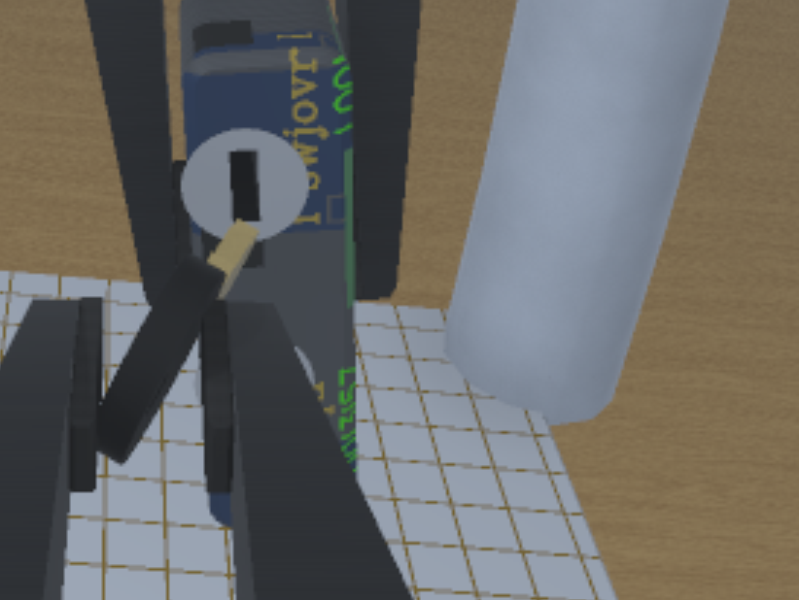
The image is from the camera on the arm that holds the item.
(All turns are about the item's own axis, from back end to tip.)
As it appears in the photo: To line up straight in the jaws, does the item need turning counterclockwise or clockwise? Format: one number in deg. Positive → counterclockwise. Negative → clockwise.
23.8
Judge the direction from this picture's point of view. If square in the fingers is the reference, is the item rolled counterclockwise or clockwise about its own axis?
clockwise
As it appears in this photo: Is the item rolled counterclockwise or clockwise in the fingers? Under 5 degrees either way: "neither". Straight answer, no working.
clockwise
